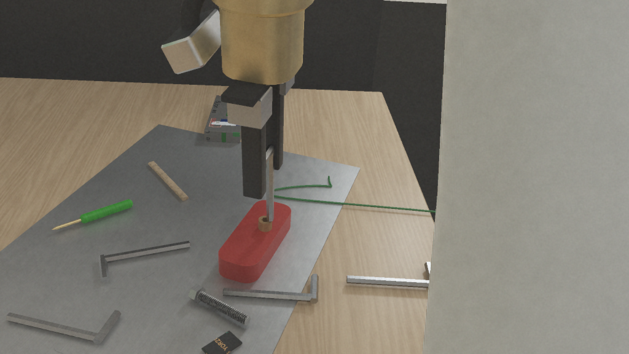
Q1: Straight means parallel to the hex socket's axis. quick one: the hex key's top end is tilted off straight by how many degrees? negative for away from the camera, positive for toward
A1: +3.1°

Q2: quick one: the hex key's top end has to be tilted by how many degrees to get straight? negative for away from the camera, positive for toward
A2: -3.1°

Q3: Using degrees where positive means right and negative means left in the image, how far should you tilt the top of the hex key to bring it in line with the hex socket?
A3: 1.5°

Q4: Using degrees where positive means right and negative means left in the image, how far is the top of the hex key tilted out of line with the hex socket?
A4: -1.5°

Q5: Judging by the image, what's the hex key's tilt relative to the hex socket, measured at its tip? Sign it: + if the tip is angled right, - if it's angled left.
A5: 1.5°

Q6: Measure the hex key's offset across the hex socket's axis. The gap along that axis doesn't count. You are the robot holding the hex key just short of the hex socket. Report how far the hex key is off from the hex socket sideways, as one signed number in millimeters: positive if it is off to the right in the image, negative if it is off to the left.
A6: +4 mm

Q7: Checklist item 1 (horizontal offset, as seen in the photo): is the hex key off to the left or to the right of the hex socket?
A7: Right

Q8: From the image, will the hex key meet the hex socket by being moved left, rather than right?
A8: Yes
